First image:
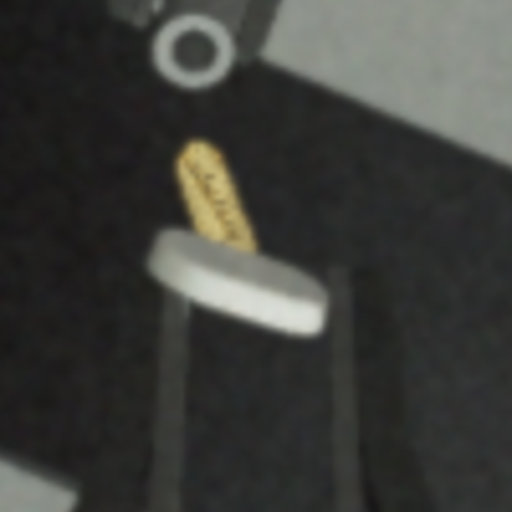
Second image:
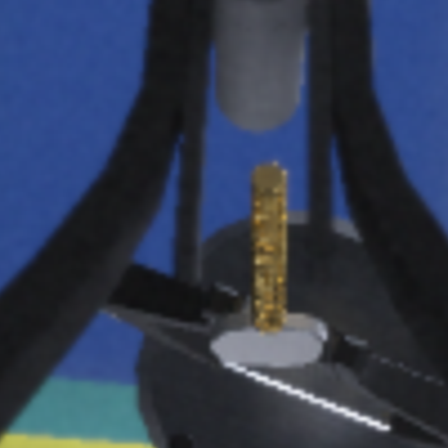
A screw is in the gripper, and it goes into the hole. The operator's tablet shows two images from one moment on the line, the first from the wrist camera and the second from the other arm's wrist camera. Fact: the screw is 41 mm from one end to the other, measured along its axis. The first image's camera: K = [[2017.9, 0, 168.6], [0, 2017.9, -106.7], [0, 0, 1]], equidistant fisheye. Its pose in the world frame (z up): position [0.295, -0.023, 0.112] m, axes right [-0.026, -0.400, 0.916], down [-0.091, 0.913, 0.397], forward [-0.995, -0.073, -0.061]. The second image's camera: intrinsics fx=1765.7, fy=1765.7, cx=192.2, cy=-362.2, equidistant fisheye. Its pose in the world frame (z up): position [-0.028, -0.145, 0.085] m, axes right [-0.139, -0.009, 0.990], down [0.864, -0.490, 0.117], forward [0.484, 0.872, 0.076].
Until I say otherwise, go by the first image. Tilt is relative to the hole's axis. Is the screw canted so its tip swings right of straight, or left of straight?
Left

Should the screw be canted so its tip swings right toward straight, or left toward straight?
Right

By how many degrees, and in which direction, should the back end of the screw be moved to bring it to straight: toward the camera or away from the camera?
14°, away from the camera

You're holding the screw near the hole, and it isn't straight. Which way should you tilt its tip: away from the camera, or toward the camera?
toward

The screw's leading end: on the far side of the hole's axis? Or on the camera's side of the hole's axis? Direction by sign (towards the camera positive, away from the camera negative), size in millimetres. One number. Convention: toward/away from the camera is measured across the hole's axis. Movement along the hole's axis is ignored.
-0.5
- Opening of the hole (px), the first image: (193, 51)
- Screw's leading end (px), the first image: (199, 162)
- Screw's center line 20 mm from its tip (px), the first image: (219, 221)
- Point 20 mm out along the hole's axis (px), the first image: (186, 138)
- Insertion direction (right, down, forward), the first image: [0.04, -0.34, 0.94]
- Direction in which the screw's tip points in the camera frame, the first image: [-0.07, -0.12, 0.99]
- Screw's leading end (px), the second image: (268, 176)
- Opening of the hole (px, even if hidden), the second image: (257, 92)
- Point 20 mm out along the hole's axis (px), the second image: (255, 164)
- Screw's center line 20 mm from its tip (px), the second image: (268, 273)
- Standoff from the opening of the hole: 23.7 mm
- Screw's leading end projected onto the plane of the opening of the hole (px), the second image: (272, 91)
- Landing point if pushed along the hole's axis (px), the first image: (205, 56)
